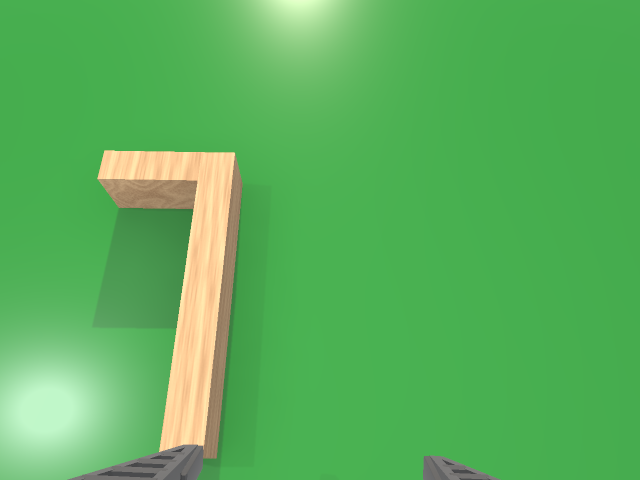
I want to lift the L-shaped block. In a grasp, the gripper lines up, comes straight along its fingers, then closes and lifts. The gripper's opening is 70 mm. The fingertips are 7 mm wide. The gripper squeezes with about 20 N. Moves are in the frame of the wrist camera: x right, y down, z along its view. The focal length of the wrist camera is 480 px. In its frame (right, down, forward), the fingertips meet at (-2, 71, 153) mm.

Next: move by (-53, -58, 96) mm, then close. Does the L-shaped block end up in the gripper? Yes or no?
Yes

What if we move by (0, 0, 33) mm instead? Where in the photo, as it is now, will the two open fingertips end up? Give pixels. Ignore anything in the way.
(224, 418) and (404, 426)

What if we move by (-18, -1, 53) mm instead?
(192, 399) and (355, 406)

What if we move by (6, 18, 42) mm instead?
(243, 454) and (415, 462)

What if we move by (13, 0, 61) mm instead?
(265, 395) and (422, 402)
